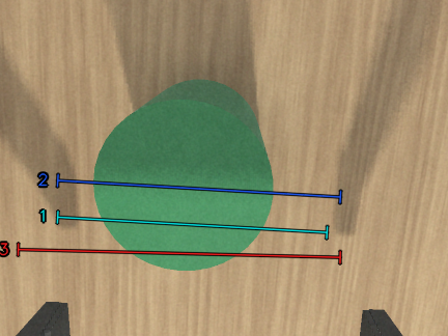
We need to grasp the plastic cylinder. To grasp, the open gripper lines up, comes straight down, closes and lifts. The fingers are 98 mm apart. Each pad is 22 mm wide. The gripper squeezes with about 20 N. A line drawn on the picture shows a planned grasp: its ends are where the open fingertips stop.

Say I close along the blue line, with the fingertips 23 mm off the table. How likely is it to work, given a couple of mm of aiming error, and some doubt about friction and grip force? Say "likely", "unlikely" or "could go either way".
likely
